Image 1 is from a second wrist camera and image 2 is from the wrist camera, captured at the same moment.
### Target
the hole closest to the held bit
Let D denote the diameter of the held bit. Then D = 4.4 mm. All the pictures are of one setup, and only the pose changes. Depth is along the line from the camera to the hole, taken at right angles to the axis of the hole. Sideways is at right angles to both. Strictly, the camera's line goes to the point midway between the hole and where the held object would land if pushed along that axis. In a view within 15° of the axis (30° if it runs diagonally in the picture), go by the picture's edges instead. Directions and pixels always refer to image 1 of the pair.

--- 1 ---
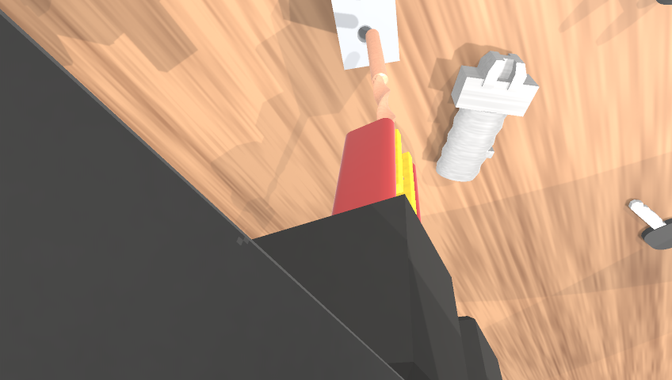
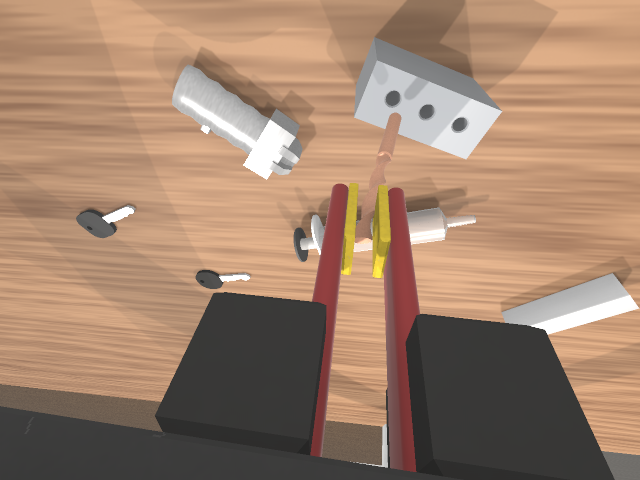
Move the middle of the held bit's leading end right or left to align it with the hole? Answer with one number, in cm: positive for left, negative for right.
0.28
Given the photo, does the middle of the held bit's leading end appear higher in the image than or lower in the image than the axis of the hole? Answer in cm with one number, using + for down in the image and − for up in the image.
-0.24
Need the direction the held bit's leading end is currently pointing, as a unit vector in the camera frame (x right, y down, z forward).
[0.01, -0.76, 0.65]

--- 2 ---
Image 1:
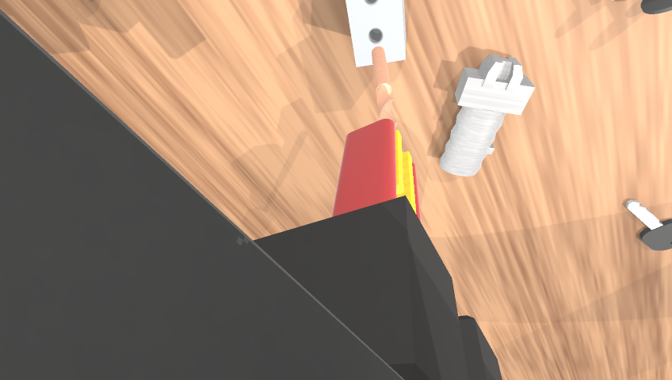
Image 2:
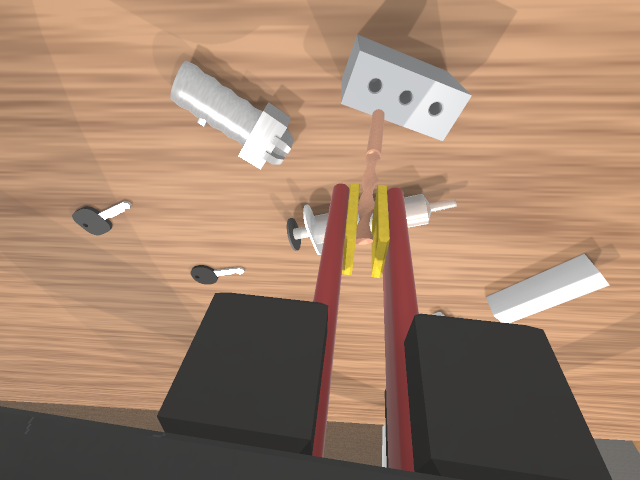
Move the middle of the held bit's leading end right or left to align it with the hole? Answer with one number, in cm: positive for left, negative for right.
0.28
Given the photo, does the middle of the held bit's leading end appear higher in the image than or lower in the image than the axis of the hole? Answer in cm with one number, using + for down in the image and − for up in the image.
-0.13
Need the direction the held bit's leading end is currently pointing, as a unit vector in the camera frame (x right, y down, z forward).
[0.05, -0.70, 0.72]

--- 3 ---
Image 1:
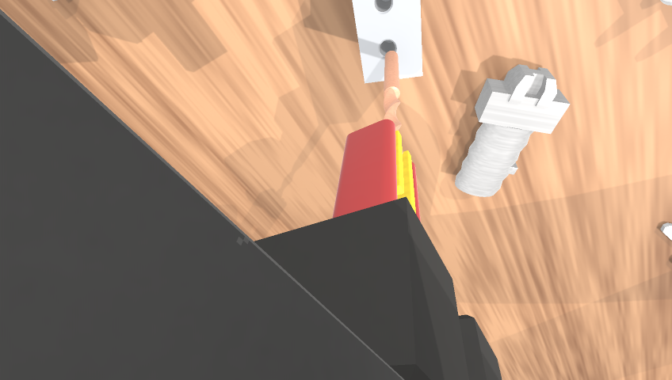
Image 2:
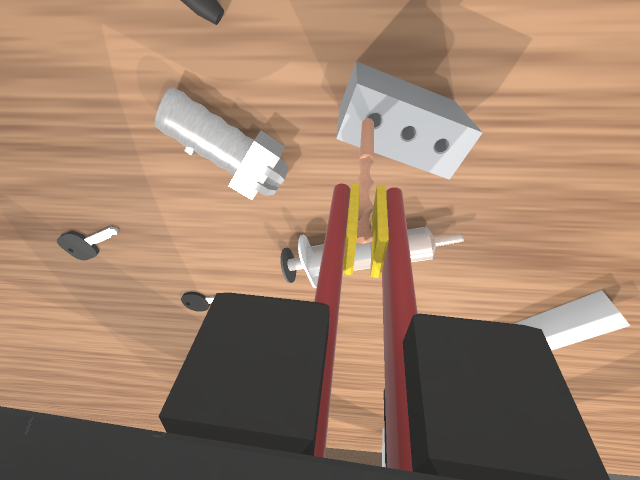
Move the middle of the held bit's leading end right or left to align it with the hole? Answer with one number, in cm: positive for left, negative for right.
0.18
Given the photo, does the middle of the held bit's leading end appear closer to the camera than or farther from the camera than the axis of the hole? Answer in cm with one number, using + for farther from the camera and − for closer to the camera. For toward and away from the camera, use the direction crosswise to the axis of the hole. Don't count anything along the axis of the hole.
0.17
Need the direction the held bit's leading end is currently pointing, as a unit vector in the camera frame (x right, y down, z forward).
[0.13, -0.68, 0.72]

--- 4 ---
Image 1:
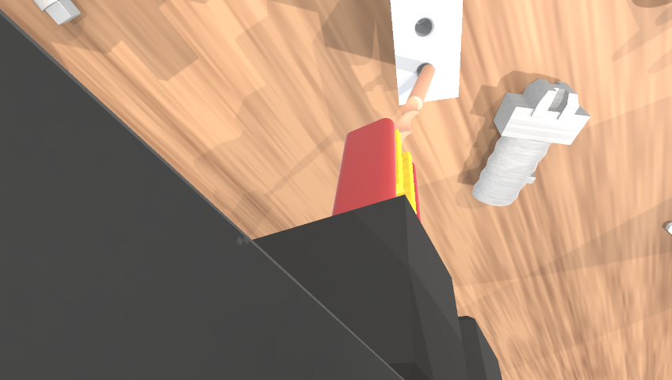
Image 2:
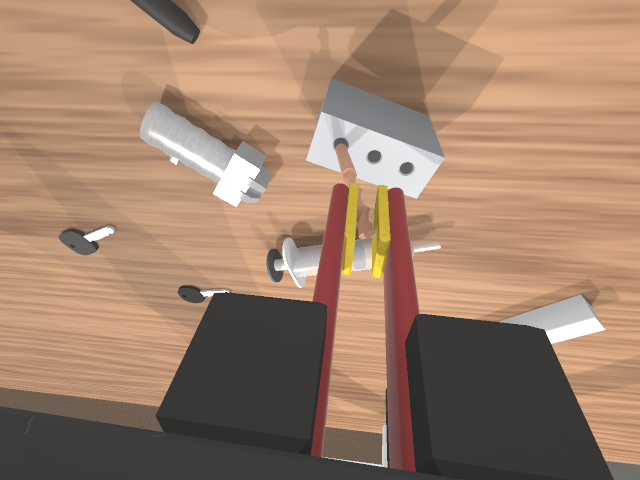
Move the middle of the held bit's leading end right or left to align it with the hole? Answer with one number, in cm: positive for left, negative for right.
0.12
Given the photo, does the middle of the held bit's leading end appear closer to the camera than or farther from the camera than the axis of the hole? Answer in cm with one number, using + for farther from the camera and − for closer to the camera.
-0.03
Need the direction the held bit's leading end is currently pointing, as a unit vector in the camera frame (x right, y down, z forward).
[0.36, -0.60, 0.71]

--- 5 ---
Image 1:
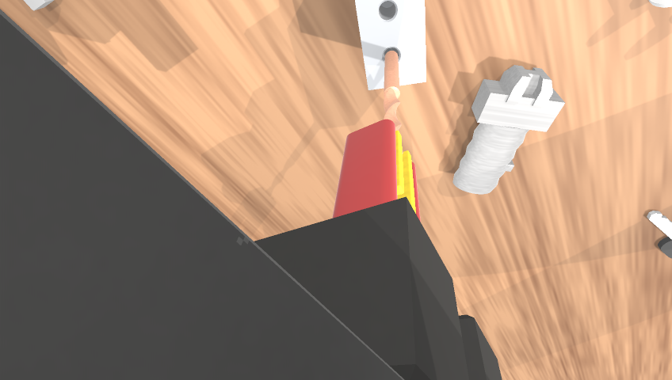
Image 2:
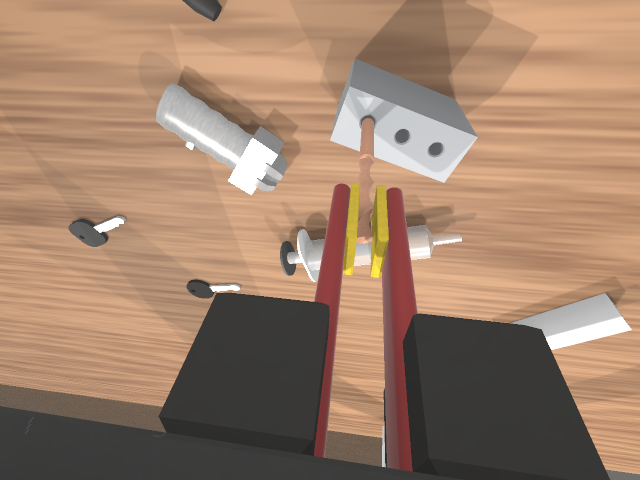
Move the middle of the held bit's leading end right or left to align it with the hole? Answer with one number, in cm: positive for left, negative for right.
0.00
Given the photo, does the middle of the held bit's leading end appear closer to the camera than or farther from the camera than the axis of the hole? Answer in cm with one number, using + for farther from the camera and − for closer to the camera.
0.00
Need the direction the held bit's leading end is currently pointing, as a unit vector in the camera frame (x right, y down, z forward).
[0.13, -0.68, 0.72]

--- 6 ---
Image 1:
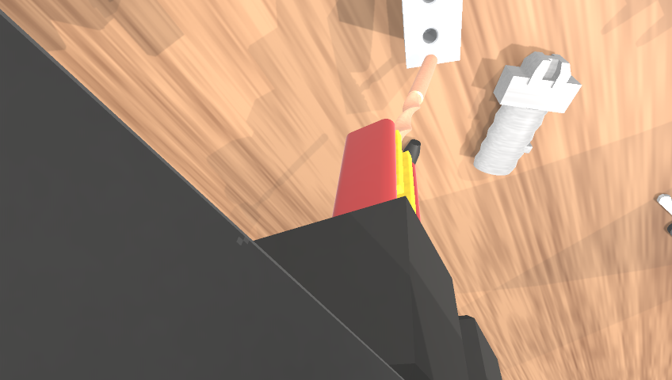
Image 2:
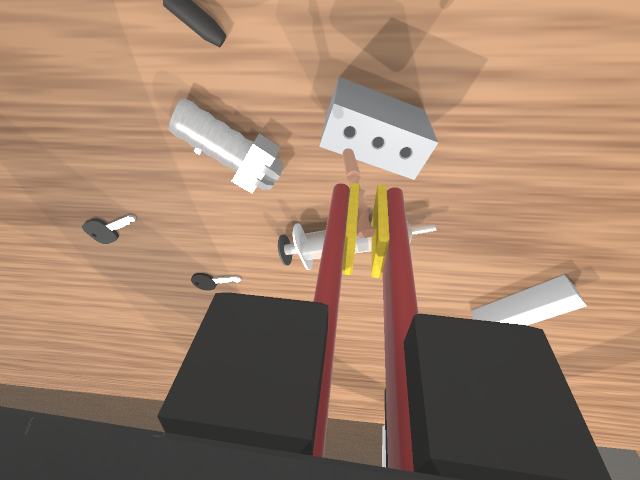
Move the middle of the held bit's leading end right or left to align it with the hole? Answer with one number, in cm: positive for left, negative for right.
-0.18
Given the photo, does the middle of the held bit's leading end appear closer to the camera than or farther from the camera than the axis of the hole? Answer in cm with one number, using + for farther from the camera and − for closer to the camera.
0.02
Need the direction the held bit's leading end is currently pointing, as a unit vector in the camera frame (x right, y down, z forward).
[0.36, -0.65, 0.67]
